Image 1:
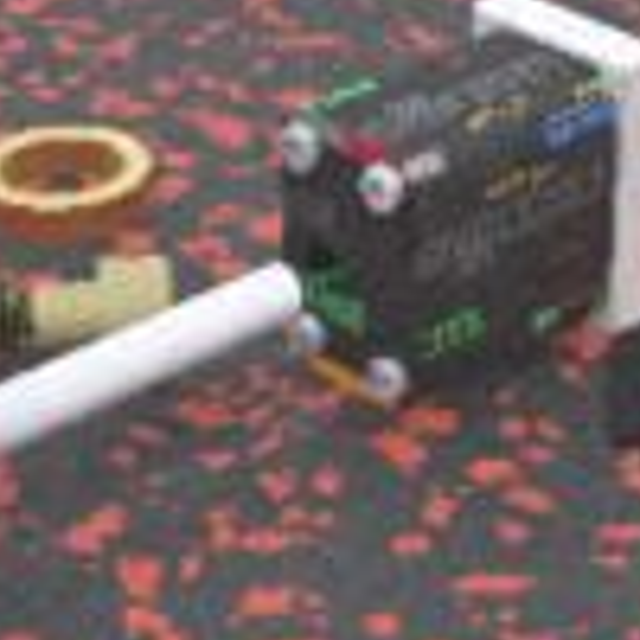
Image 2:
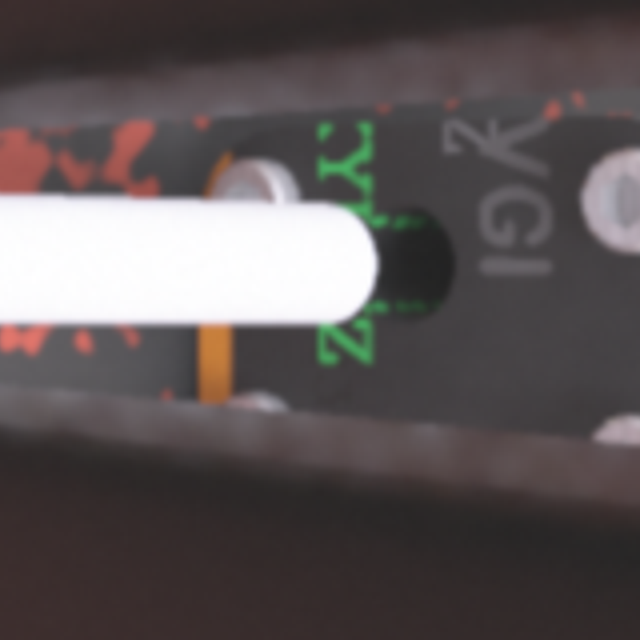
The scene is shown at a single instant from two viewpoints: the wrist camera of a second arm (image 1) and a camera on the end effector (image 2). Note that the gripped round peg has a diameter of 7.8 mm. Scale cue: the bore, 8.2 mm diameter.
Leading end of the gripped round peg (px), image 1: (285, 291)
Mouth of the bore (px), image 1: (327, 271)
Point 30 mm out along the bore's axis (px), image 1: (155, 350)
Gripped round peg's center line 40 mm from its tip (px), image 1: (45, 400)
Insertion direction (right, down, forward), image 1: [0.74, -0.39, 0.55]
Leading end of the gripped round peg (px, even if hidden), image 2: (327, 263)
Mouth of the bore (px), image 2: (402, 264)
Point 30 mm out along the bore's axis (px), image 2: (90, 260)
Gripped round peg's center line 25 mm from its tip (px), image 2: (60, 259)
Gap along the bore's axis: 7.6 mm
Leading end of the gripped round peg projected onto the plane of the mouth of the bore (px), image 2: (402, 264)
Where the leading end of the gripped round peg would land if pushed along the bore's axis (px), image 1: (327, 271)
